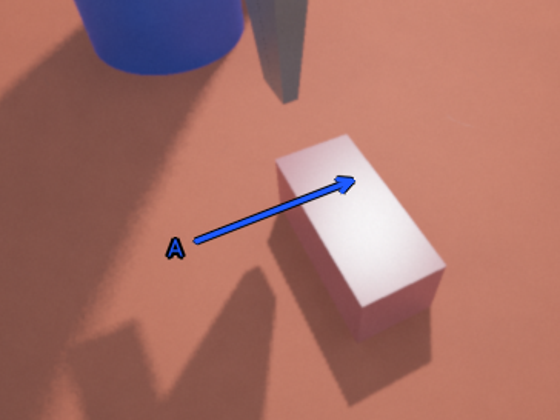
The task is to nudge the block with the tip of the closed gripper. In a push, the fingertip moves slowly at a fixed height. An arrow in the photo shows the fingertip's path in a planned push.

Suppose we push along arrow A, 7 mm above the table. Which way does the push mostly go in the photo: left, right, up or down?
right

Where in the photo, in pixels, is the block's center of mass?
(351, 231)

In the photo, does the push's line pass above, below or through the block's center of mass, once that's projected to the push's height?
Above it

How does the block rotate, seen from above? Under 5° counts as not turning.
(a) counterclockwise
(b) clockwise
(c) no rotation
b
